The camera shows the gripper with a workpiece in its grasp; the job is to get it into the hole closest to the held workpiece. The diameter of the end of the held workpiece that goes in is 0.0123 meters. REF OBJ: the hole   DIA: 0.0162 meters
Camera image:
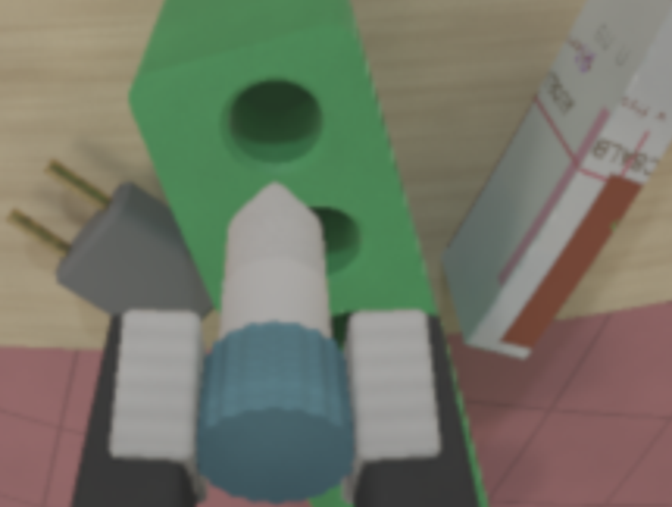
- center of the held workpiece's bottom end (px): (275, 192)
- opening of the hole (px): (275, 126)
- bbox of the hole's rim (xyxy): [227, 83, 323, 167]
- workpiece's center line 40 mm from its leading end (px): (275, 395)
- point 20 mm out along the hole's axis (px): (275, 189)
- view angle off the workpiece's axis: 32 deg
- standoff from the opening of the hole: 23 mm
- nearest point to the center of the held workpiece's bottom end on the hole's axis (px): (275, 202)
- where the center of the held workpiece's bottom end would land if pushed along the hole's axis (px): (275, 117)

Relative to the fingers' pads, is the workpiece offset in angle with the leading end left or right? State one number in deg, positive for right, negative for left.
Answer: 0

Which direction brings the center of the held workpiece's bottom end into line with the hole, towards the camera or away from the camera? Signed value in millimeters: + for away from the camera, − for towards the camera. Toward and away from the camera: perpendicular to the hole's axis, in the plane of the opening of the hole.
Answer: 2

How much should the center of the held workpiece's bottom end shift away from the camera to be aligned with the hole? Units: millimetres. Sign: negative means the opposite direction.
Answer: 2
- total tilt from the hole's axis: 0 deg
